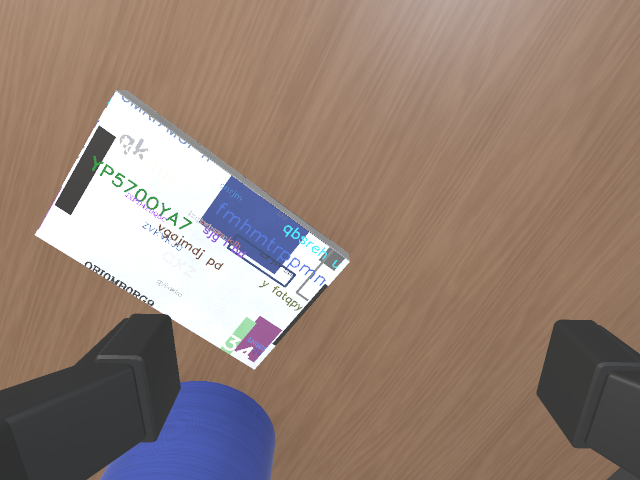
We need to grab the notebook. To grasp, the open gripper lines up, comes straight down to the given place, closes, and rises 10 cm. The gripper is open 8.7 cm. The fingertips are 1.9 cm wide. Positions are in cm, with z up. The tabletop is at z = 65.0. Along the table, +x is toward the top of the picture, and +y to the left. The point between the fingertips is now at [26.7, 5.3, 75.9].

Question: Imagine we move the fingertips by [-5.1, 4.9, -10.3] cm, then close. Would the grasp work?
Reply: No.
